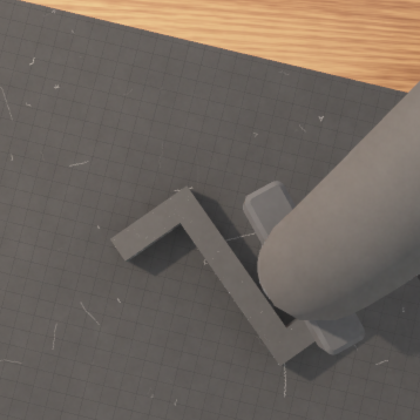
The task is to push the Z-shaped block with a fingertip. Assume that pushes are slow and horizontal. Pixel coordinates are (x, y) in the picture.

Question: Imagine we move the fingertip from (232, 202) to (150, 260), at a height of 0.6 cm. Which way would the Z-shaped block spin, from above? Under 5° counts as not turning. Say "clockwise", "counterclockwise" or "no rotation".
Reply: counterclockwise
